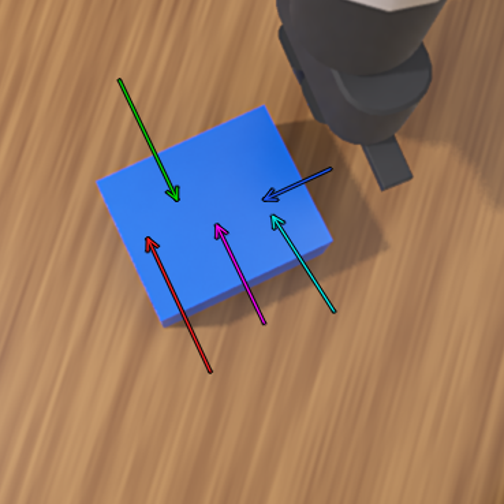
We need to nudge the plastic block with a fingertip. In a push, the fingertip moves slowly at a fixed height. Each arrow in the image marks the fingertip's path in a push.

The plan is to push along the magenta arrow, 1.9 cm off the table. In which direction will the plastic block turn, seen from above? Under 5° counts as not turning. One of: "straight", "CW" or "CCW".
straight
